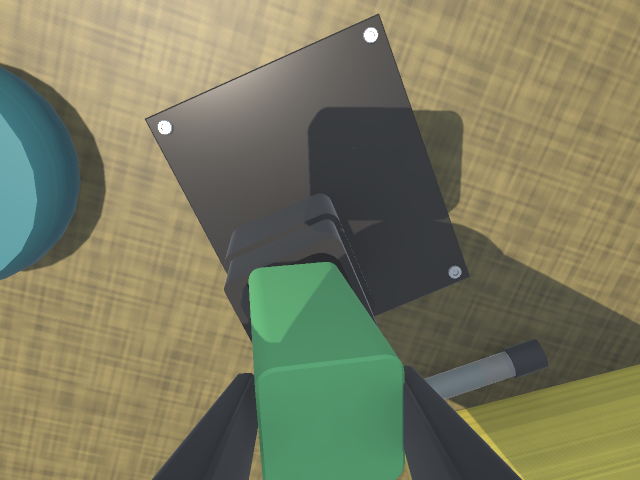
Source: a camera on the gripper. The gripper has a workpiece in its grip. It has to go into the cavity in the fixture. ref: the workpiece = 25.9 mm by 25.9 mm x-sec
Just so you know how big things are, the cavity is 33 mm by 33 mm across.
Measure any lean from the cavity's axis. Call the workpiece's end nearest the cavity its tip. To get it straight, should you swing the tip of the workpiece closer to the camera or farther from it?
closer
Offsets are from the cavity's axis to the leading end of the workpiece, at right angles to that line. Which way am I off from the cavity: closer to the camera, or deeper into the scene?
Closer to the camera.
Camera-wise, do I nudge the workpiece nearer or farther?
farther
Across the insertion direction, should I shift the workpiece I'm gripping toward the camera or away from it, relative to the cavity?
I should shift it away from the camera.
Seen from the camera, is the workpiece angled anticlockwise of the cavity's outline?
No
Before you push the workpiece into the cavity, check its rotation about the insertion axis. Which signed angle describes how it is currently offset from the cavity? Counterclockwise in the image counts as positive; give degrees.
-21°
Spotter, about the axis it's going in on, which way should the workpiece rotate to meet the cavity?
Counterclockwise
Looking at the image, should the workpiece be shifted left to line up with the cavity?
No
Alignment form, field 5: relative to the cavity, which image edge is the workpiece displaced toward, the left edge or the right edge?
Left edge
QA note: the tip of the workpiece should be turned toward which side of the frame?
Right
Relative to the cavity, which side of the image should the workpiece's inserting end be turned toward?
Right
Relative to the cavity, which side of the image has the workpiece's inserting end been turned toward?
Left
